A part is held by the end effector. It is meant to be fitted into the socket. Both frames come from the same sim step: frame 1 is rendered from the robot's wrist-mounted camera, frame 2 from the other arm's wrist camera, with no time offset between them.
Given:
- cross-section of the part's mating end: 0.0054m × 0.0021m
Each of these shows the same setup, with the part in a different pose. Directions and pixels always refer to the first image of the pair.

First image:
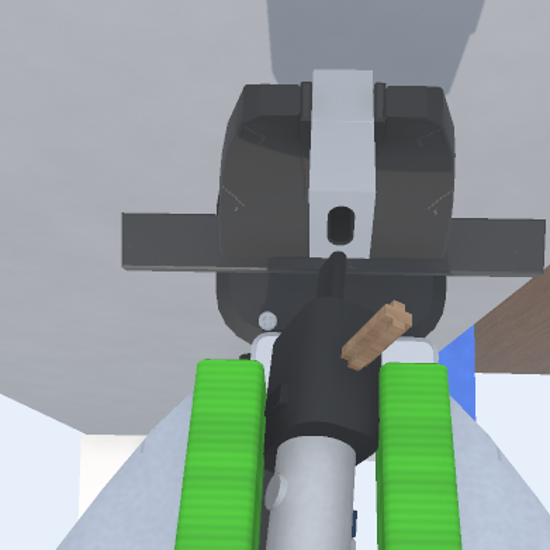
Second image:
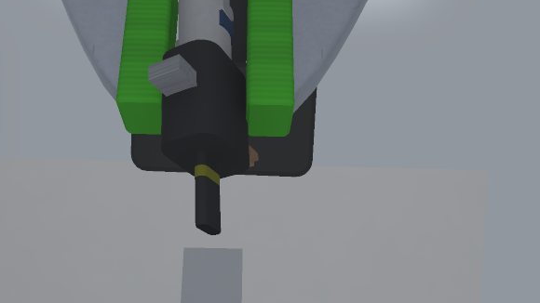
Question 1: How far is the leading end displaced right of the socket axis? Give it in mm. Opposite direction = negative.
-1.0
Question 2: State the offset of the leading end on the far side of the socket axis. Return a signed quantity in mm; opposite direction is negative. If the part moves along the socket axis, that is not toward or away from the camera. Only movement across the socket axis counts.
2.7
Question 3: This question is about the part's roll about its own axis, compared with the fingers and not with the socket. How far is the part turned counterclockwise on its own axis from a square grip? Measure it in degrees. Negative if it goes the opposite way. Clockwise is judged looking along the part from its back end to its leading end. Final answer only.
-27
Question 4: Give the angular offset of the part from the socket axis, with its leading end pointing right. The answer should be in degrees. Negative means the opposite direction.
3
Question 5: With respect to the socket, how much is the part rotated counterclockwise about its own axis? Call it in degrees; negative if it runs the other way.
-27

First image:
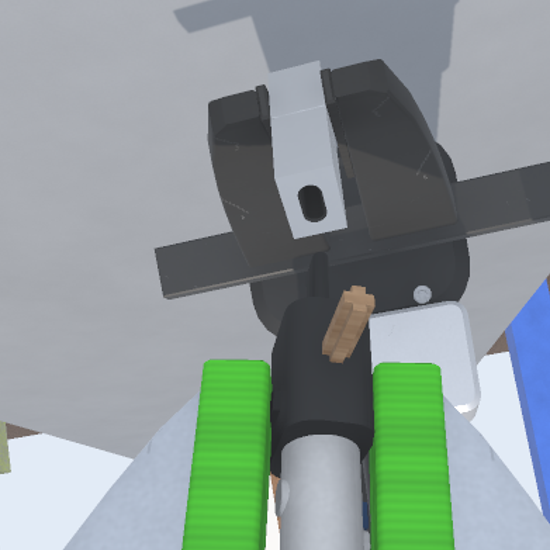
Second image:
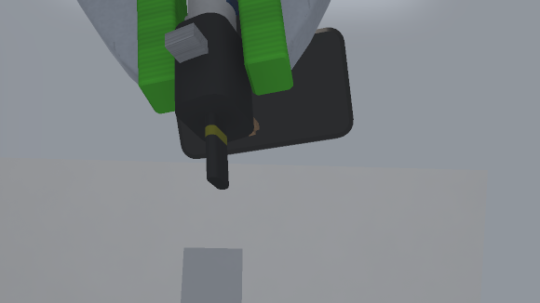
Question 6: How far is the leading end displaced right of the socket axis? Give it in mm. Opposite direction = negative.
-0.2
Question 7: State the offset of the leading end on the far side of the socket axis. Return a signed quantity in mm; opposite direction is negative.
-2.1
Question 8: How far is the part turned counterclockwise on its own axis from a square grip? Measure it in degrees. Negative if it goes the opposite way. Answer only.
-14
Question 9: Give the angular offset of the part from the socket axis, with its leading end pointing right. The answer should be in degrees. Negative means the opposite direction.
4
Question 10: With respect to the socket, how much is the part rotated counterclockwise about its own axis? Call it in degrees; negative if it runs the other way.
-26

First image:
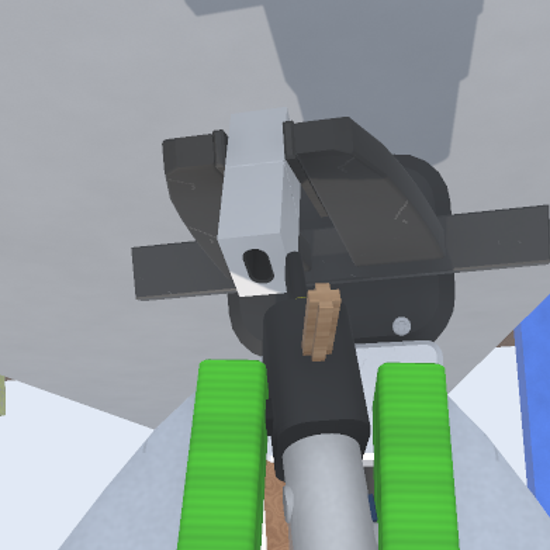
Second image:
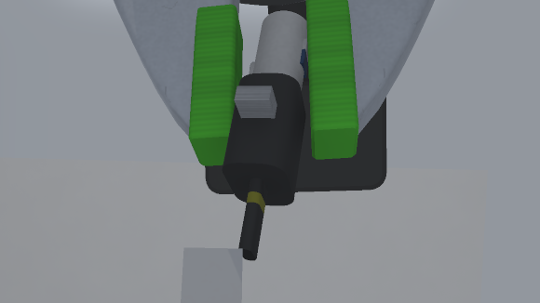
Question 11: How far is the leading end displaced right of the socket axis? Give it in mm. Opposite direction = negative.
4.5
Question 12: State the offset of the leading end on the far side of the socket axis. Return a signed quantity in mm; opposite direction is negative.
-2.3
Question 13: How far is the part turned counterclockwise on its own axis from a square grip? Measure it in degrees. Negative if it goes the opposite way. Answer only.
-5
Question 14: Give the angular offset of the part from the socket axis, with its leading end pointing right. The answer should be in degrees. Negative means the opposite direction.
-8
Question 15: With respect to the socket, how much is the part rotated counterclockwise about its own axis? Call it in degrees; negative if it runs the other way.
-14

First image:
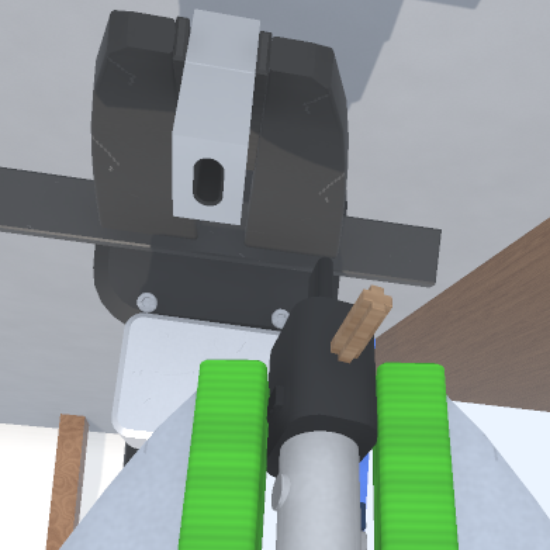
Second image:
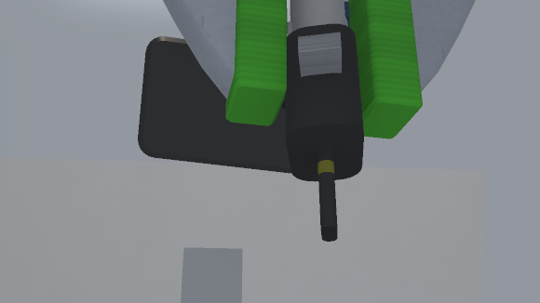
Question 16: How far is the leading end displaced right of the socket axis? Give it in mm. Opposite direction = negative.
14.4
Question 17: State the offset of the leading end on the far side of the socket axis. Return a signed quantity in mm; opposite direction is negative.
12.4
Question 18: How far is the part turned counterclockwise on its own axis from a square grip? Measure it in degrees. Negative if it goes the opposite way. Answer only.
-20
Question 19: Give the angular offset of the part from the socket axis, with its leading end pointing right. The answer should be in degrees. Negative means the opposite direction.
0
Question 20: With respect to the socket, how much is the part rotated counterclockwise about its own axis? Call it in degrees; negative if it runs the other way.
-11
